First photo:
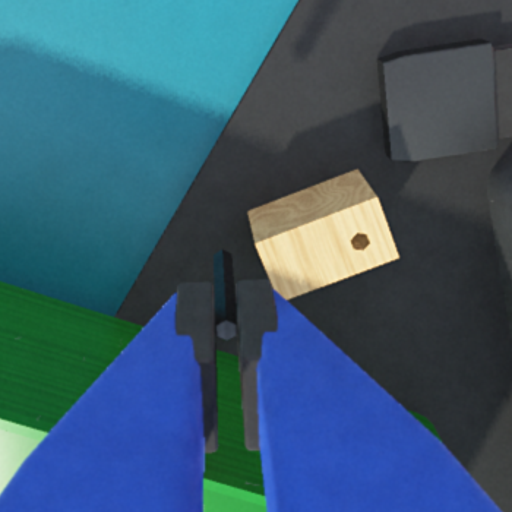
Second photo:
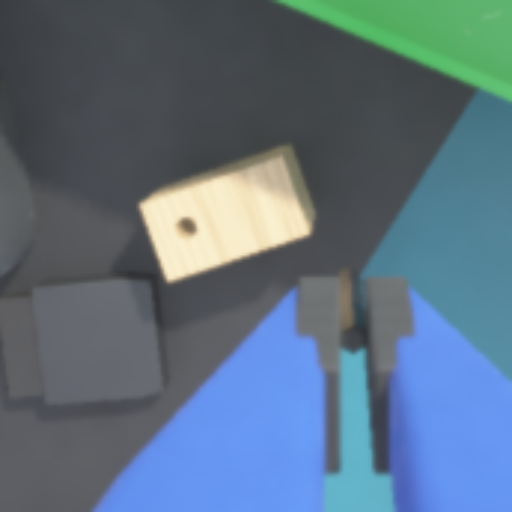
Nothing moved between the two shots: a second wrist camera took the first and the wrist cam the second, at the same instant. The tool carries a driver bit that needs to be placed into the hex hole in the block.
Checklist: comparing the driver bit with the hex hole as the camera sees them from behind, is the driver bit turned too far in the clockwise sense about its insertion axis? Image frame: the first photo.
Yes
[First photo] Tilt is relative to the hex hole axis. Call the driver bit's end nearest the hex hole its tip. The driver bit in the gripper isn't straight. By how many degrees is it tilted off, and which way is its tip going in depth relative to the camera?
2°, tip away from the camera
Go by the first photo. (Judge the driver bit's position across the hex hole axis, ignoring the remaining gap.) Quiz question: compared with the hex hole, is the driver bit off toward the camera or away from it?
Toward it
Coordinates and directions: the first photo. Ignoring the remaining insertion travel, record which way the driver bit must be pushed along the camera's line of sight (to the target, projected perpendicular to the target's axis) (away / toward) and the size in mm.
Away, 16.0 mm
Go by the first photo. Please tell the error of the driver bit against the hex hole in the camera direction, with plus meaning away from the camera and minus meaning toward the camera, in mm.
-16.0 mm
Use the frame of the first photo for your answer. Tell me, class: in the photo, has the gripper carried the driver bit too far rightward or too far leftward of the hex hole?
It has carried it too far leftward.
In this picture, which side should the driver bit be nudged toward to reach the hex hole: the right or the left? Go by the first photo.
It should be nudged toward the right.
